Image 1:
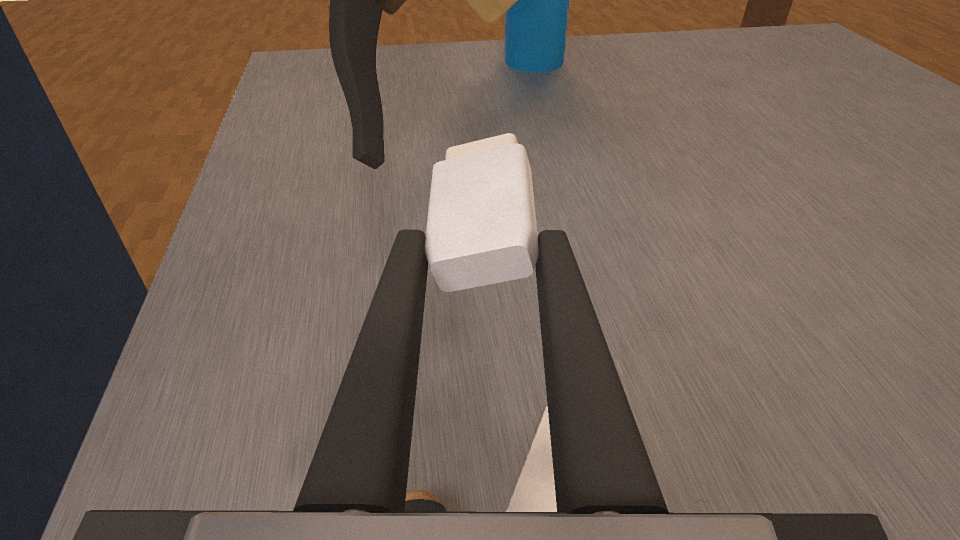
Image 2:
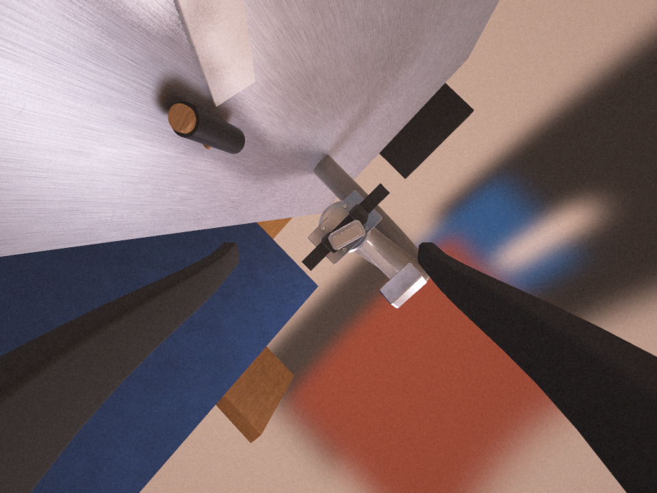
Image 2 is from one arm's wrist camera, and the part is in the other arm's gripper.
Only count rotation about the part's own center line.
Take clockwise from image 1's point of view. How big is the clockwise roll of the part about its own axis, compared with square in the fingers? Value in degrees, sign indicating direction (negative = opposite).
-16

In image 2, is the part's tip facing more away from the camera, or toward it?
toward
